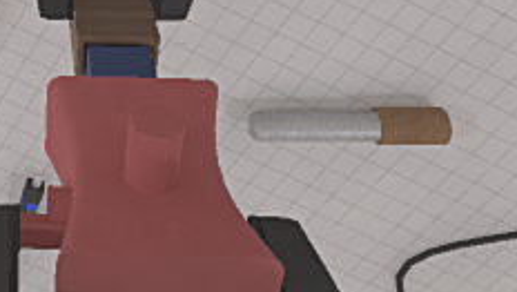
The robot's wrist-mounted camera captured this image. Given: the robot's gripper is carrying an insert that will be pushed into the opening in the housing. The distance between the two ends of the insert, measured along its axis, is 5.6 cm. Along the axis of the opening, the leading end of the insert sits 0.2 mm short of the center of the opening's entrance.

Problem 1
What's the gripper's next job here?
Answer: It's lined up and straight, so slide it straight in.
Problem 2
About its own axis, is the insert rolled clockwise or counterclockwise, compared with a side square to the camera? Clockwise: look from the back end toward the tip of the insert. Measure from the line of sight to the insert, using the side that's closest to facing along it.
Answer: Clockwise
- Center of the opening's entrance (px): [117, 59]
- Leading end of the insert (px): [117, 59]
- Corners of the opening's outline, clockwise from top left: [85, 44], [151, 45], [148, 74], [83, 73]
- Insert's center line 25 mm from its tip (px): [133, 145]
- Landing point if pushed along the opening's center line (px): [117, 58]
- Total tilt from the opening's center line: 0 degrees
